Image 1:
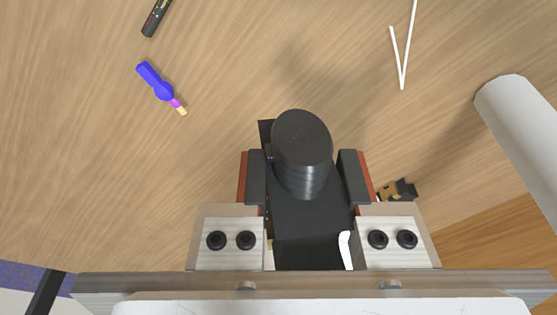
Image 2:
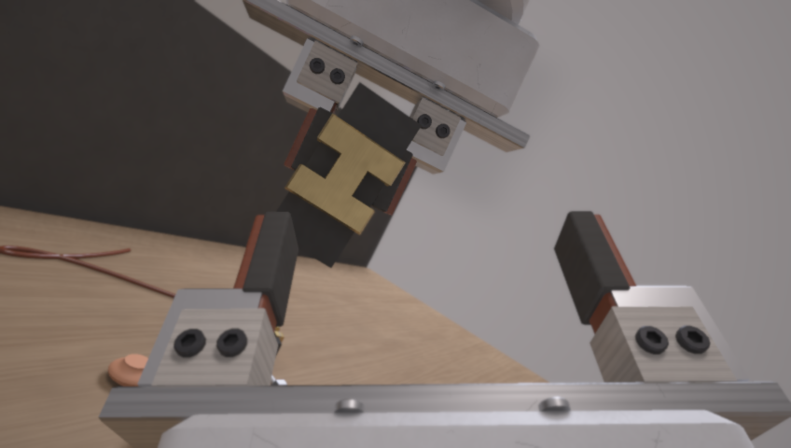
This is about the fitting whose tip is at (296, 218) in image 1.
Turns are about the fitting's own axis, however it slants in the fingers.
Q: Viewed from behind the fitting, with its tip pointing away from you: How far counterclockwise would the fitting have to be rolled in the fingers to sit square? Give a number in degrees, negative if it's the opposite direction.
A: -8

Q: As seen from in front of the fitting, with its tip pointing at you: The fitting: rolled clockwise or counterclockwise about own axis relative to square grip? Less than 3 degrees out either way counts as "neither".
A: clockwise
